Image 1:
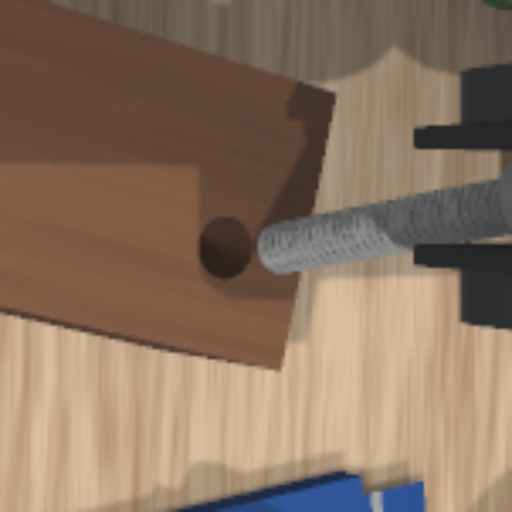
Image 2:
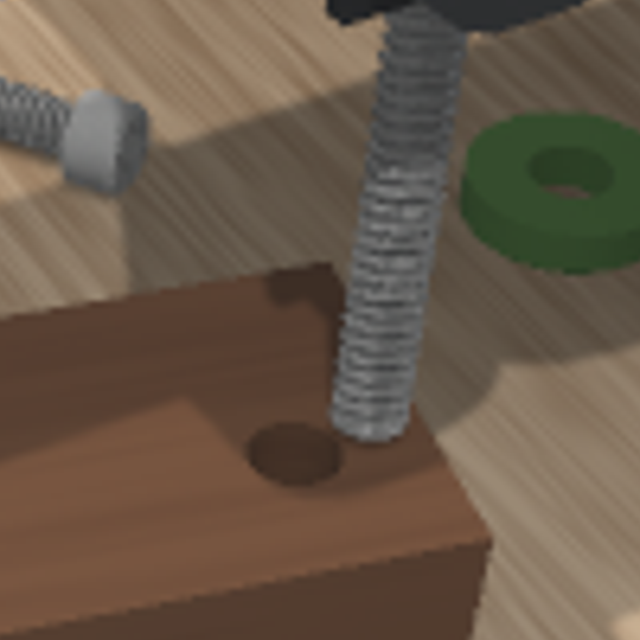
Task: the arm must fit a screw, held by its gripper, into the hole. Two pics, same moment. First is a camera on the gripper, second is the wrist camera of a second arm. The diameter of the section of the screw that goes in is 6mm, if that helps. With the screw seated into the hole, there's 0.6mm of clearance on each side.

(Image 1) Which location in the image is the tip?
(275, 249)
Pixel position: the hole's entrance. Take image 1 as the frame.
(225, 247)
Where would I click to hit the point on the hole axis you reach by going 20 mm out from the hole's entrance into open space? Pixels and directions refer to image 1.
(326, 253)
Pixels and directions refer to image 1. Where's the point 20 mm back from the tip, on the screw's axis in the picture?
(397, 226)
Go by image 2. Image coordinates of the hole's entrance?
(294, 453)
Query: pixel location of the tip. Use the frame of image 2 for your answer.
(368, 421)
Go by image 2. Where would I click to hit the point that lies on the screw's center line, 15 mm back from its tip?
(396, 234)
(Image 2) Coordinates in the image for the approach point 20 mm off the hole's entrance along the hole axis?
(323, 228)
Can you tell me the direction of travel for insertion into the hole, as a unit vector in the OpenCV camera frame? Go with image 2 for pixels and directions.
[-0.01, 0.63, 0.78]
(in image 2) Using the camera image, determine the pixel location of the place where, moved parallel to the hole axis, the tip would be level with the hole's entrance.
(367, 428)
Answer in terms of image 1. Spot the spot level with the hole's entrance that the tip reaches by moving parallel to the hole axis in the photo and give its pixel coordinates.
(272, 248)
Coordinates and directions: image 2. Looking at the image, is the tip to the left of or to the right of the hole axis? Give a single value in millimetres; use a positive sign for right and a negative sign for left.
5.1
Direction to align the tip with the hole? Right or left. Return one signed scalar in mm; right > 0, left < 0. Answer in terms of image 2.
-5.1
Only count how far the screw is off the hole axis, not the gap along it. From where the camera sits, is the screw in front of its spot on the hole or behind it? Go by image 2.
behind
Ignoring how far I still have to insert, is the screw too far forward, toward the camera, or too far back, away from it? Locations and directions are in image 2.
It's too far back.
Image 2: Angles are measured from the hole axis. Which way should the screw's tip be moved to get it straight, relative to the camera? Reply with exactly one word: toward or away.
away
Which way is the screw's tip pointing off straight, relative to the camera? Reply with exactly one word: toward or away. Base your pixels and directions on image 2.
toward
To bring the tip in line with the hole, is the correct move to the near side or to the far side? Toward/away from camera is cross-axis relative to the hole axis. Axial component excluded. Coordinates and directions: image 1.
near side
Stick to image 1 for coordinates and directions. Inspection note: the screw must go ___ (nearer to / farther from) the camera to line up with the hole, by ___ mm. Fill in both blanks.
Nearer to, 6.4 mm
